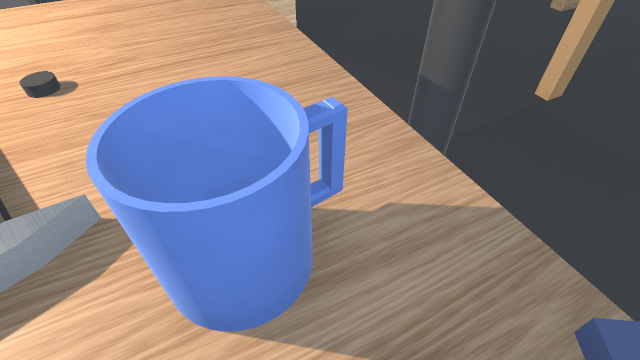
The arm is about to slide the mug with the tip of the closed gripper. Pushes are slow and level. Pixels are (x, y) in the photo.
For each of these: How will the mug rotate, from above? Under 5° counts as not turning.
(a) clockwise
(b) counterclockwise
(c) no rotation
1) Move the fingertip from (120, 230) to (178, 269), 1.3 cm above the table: b
